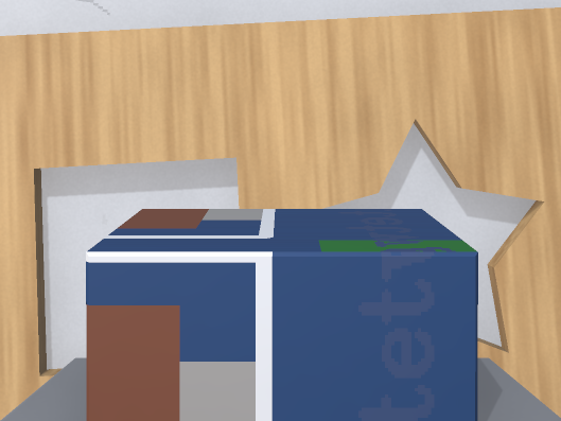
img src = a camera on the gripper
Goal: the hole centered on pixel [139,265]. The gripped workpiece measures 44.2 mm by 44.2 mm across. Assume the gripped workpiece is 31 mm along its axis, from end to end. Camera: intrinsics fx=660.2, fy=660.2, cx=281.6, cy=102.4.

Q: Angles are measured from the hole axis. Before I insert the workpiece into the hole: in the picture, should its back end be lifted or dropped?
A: Lifted

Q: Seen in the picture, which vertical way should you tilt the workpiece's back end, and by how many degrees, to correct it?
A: Up, 4°

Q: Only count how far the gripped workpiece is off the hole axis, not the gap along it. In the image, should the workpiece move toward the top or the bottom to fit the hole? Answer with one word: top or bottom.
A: top

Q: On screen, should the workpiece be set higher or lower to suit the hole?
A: higher

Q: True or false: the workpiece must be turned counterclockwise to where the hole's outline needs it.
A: True

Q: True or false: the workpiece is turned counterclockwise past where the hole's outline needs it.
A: False

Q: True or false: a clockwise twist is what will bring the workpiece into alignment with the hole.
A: False

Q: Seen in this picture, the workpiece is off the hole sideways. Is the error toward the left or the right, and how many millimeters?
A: Toward the right, 34.3 mm

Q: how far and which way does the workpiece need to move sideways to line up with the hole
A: 34.3 mm left
